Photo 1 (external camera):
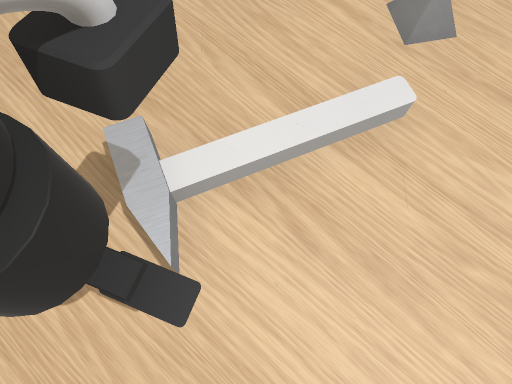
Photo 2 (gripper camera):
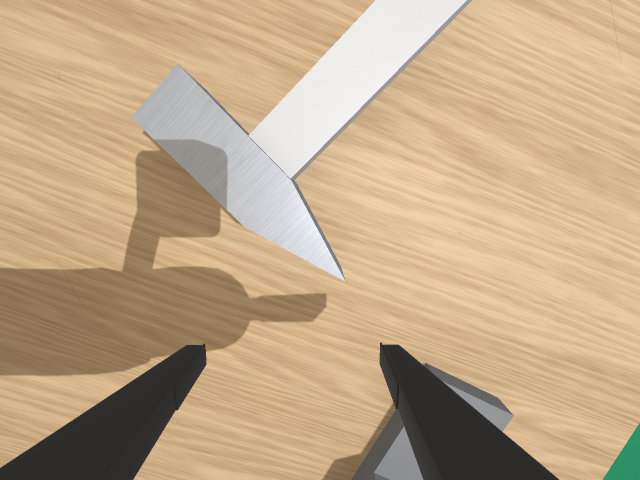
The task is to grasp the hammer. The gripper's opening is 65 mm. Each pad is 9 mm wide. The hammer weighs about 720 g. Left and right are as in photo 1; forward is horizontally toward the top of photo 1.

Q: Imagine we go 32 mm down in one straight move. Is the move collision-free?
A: Yes.
